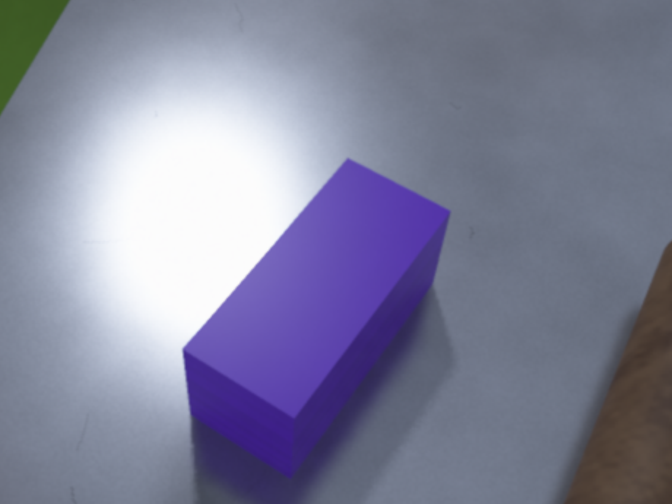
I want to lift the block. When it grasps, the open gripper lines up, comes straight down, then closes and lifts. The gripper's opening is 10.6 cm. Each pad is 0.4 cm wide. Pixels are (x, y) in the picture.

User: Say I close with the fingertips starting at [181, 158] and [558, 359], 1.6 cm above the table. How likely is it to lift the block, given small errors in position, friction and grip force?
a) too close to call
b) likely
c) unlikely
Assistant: b
